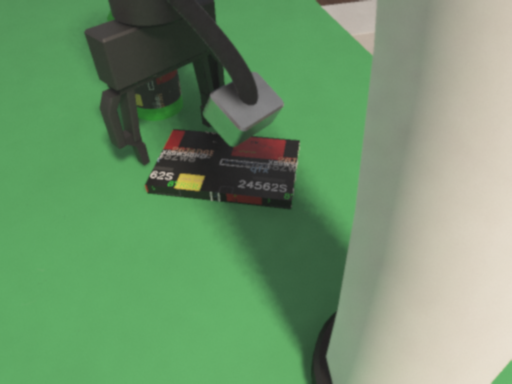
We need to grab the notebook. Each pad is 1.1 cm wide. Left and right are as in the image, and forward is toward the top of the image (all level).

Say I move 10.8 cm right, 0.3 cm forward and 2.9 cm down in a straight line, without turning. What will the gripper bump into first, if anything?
The notebook
